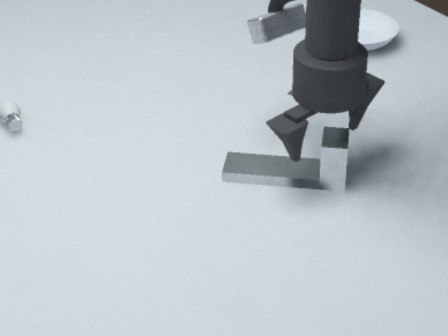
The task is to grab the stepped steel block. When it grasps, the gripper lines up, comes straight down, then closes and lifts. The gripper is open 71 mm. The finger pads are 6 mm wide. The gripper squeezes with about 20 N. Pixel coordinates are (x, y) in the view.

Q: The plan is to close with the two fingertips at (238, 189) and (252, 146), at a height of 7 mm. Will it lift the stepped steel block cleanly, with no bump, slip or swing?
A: No.
